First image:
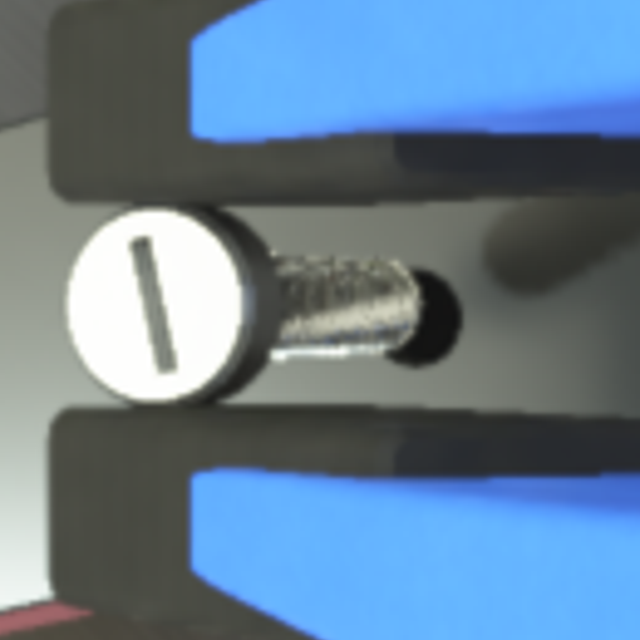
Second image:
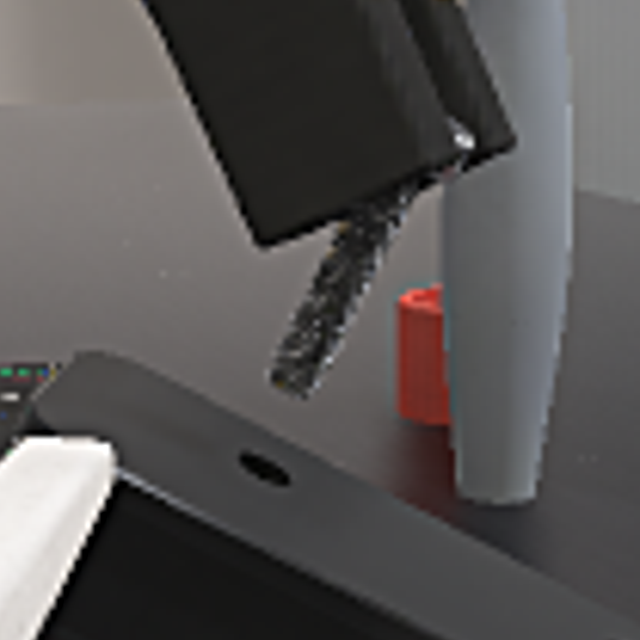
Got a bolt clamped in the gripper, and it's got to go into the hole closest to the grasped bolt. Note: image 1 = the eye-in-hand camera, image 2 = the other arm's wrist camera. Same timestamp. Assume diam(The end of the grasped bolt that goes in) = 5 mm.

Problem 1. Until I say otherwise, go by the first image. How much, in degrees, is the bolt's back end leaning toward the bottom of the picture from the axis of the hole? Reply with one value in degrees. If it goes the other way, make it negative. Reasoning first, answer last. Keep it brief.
Tip at (377, 305)
20 mm back along its center line: (216, 305)
If it were straight, that would be at (216, 330)
The difference has a component of 24.5 px toward the top of the picture
At about 21.27 px/mm, that's 24.5 / 21.27 = 1.2 mm
Its back end leans asin(1.2 / 20) = 3° that way, so its tip points toward the bottom of the picture
Answer: -3
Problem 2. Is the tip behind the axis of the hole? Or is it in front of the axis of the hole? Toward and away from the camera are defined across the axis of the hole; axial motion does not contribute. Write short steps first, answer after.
The first image: tip at (377, 305), hole at (414, 318)
The second image: tip at (289, 384), hole at (264, 469)
Let g be the gap along the axis, d the offset away from the first image's camera, and s the offset downward in the first image
s ≈ -1.0 mm
In the first image it looks 1.8 mm out along the axis: 0.37 g + 0.93 d + 0.01 s = 1.8
In the second image it looks 7.8 mm out along the axis: 0.94 g - 0.02 d + 0.34 s = 7.8
Solving: g = 8.6 mm, d = -1.5 mm
Answer: In front
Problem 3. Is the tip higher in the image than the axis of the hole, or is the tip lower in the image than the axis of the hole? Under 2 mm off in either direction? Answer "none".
none
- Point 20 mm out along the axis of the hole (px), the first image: (265, 343)
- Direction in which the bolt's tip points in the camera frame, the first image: [0.52, 0.00, 0.86]
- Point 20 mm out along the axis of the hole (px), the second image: (364, 280)
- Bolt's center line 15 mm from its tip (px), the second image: (363, 238)
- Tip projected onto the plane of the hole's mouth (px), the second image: (248, 464)
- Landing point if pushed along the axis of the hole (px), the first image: (437, 295)
